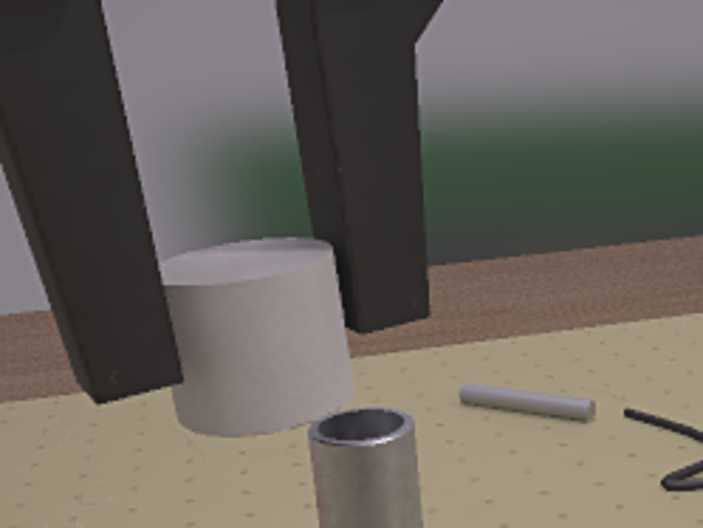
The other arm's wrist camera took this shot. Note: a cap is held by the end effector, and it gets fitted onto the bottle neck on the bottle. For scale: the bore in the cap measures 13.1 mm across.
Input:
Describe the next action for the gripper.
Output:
Tilt the cap's back end 3° right, pivoting on its lower end. Move the cap 9.3 mm right and 2.4 mm away from the camera. Then slide it straight on.
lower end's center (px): [267, 403]
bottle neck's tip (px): [361, 424]
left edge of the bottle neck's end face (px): [307, 430]
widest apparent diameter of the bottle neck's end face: 107 px
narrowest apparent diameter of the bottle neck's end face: 37 px
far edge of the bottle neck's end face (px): [357, 407]
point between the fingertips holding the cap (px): [260, 347]
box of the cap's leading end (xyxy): [178, 372, 354, 438]
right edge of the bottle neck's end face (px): [413, 418]
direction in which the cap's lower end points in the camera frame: [0.10, 0.92, 0.37]
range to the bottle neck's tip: 11.7 cm
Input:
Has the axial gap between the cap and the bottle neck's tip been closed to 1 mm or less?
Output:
no
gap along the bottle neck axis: 4.3 mm
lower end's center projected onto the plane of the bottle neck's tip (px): [272, 442]
